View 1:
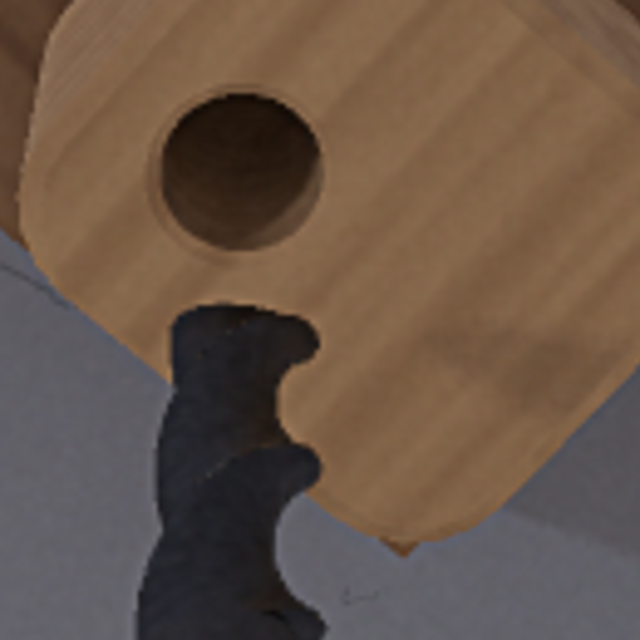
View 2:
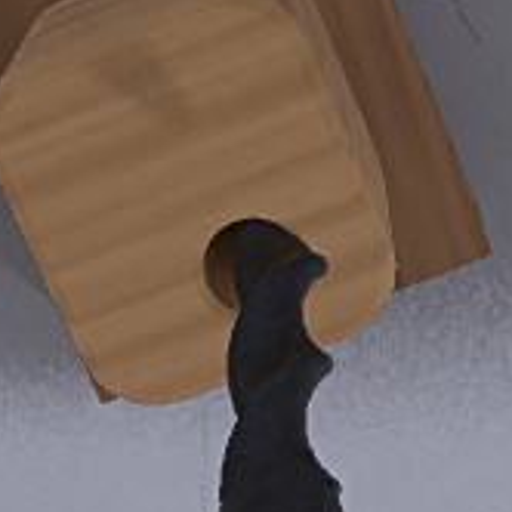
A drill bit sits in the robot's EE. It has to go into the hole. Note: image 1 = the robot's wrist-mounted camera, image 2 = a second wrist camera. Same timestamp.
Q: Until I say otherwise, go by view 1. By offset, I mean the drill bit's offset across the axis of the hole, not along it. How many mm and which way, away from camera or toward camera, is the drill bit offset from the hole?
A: 8.0 mm away from the camera.
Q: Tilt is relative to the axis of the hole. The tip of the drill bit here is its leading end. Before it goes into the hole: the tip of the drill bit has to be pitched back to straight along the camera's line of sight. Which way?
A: Toward the lens
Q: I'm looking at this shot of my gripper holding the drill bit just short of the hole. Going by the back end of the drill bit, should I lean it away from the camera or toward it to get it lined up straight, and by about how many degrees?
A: Away from the camera, 2°
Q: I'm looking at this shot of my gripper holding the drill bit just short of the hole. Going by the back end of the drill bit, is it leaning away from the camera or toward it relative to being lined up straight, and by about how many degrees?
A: Toward the camera, 2°
